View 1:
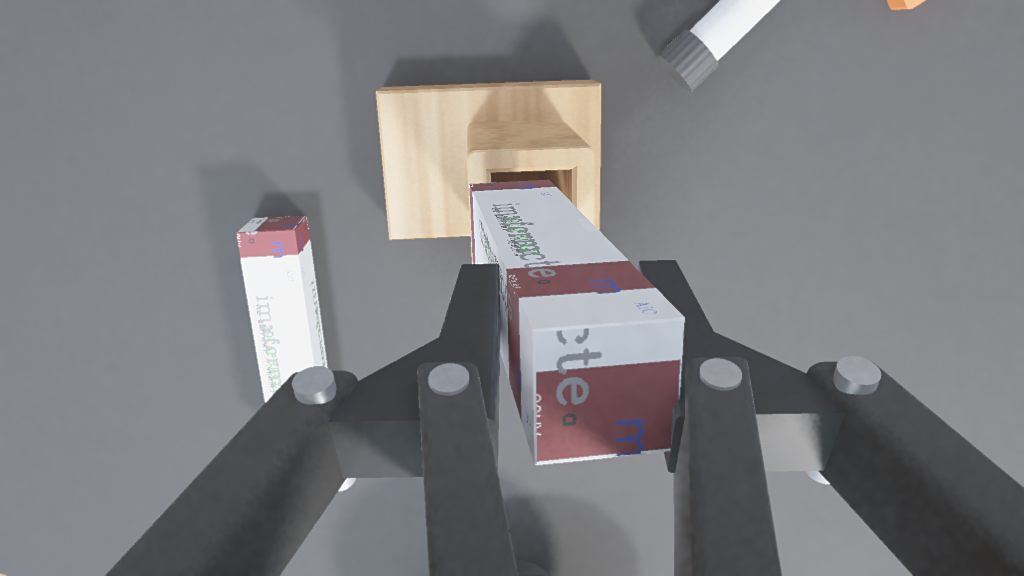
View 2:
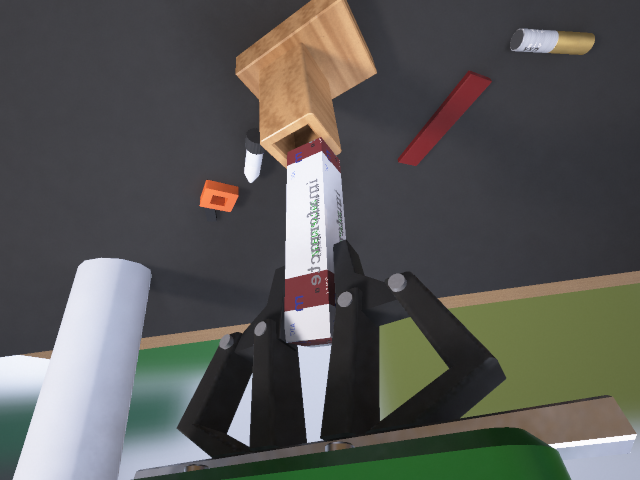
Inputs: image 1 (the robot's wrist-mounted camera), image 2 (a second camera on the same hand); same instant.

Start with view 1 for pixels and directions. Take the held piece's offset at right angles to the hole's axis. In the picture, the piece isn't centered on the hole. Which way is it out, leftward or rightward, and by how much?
Leftward, 5 mm

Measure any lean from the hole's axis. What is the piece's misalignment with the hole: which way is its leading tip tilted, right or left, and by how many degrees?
Left, 5 degrees

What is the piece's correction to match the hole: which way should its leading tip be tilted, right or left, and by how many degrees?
Right, 5 degrees

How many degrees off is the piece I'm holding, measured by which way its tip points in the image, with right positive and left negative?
-5°
